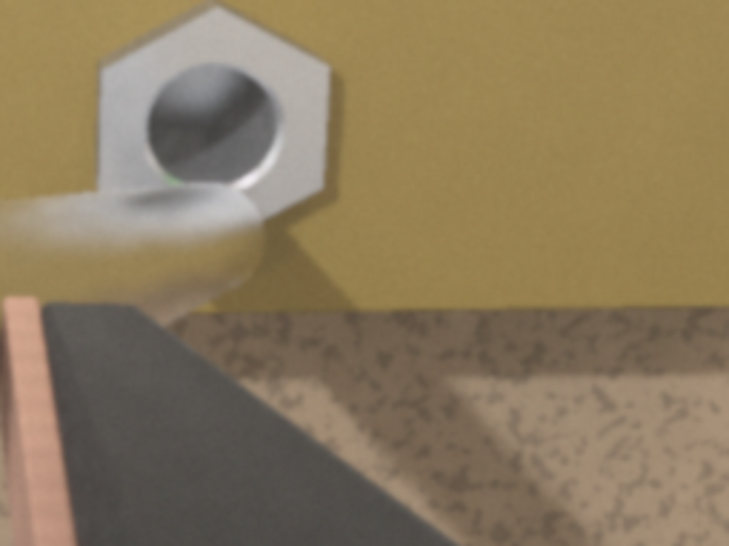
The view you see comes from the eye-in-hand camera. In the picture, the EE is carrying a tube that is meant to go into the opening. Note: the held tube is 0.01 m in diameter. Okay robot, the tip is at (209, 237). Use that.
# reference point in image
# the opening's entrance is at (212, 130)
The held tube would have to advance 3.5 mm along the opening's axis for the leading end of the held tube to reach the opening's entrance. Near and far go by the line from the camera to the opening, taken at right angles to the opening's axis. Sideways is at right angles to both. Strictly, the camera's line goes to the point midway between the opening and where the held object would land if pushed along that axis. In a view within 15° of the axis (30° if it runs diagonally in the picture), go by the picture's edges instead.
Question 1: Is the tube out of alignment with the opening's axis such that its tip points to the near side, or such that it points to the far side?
Far side
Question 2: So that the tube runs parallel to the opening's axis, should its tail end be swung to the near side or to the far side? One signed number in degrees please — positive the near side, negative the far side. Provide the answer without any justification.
-26
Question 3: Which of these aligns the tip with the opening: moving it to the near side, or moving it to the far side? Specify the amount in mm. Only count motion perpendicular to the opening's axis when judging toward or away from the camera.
8.2 mm to the near side
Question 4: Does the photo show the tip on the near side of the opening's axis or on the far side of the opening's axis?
Far side
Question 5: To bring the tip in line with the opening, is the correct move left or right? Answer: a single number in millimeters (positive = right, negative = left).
3.8
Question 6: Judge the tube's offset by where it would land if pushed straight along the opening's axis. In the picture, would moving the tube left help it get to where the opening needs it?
No
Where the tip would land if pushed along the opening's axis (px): (203, 221)
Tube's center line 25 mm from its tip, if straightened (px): (257, 368)
